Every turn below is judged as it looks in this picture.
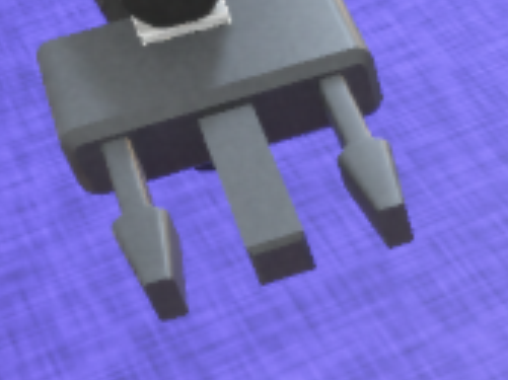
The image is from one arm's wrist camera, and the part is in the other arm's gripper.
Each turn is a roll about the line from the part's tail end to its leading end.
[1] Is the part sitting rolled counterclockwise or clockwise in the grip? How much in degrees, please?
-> 1° counterclockwise
